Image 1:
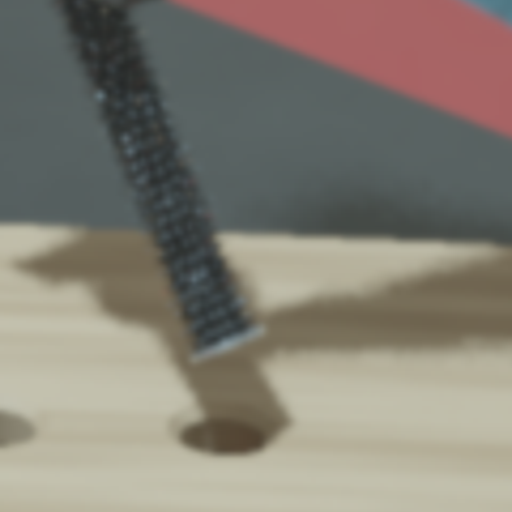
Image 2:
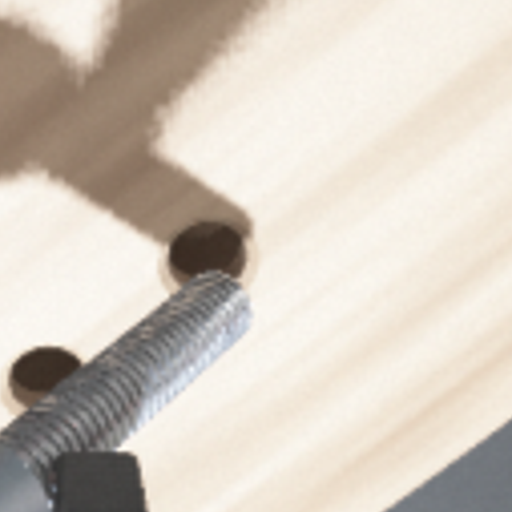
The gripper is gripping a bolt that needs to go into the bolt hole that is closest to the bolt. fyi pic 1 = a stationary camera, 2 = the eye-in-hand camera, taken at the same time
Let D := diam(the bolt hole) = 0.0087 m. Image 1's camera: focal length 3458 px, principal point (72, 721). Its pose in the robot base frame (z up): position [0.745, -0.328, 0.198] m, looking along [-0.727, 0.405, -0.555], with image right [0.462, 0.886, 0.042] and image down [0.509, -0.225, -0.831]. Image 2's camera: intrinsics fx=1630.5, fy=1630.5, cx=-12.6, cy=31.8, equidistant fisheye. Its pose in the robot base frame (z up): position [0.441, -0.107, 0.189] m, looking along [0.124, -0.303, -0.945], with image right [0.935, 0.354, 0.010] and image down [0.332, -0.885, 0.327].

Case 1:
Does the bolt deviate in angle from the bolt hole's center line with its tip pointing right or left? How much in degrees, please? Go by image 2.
Right, 33°
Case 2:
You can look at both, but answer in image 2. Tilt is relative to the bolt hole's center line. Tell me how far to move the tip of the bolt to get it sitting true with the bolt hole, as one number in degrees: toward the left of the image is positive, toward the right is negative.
33°
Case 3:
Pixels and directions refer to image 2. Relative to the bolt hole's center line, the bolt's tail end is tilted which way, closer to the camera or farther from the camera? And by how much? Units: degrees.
Closer, 13°
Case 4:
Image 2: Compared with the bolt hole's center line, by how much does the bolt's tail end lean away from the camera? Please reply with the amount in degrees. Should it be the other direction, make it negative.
-13
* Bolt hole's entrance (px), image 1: (223, 429)
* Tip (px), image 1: (228, 347)
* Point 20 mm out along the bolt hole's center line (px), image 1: (238, 242)
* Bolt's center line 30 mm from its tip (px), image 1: (110, 53)
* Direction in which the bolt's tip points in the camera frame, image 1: [0.38, 0.92, 0.14]
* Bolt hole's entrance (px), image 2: (209, 263)
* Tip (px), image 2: (220, 305)
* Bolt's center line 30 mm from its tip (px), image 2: (64, 436)
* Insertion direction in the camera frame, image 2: [-0.01, -0.33, 0.94]
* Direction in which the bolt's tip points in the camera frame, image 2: [0.56, -0.25, 0.79]
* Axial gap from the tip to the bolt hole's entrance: 9.0 mm
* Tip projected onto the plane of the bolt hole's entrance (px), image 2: (208, 265)
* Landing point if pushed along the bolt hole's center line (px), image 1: (221, 430)
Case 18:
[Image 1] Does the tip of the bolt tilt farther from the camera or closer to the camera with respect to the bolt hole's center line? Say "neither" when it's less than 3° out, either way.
Closer
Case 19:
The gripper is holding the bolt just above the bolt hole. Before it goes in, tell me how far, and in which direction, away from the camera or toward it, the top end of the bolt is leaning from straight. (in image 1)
24 degrees, away from the camera
